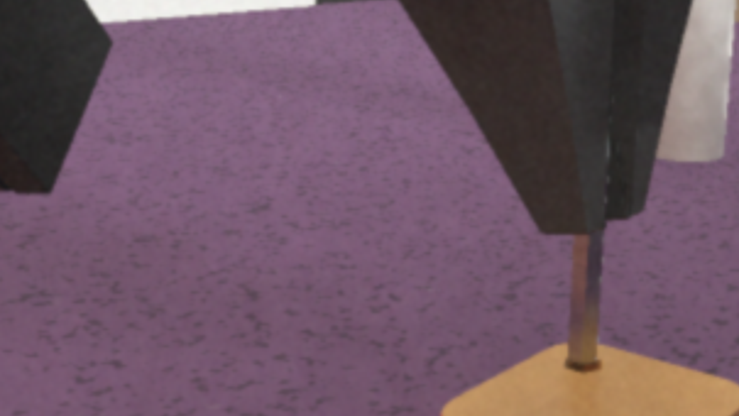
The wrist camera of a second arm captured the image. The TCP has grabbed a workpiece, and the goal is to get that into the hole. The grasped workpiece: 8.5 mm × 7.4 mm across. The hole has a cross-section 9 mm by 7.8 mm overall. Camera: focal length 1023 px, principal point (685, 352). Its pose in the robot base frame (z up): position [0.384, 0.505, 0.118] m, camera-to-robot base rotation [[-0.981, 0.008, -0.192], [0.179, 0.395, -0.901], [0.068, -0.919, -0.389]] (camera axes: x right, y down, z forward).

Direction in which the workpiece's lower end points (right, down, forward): [-0.08, 0.95, 0.29]
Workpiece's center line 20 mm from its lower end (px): (586, 285)
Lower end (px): (582, 360)
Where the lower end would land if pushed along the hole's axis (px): (581, 362)
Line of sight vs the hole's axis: 66°
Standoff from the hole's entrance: 0.1 cm
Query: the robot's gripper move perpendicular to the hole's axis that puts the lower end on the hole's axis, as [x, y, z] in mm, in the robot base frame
[-0.3, 1.2, 0.0]
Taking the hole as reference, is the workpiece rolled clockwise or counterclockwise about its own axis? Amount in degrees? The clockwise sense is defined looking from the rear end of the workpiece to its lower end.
Unclear from this view: somewhere between 22° clockwise and 12° counterclockwise. I'd look again from closer, or from another side.
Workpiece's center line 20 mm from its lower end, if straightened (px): (584, 287)
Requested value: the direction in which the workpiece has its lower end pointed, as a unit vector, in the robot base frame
[0.03, 0.10, -0.99]
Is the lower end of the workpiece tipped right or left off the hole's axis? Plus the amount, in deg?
1° left
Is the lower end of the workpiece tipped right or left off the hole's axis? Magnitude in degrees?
1° left
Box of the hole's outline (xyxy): [567, 357, 598, 371]
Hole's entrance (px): (583, 364)
